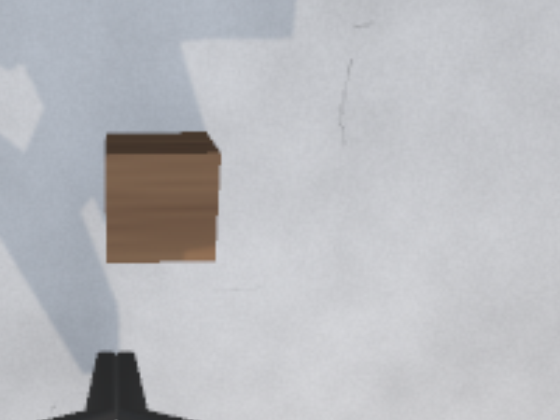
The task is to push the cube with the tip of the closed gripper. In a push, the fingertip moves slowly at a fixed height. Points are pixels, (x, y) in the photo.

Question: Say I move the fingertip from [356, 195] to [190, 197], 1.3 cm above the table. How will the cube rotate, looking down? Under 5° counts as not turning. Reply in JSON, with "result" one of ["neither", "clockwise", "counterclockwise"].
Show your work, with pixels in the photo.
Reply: In the photo, it goes mostly left.
The center of mass is at [158, 195].
The push's line passes through the center of mass.
Pushing left, through the center of mass, slides it with almost no turn.
Answer: {"result": "neither"}
